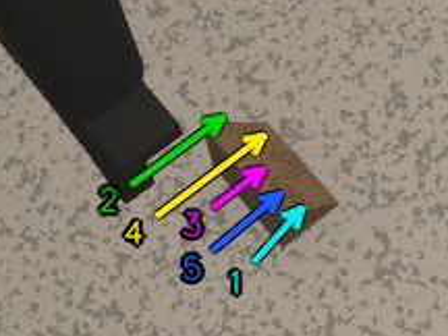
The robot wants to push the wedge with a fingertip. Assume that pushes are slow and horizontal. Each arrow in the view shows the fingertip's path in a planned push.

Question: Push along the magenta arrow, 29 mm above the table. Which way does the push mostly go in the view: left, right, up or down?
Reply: right

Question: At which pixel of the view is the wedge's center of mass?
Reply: (266, 179)

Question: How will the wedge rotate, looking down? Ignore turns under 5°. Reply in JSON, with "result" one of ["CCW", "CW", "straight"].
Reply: {"result": "straight"}
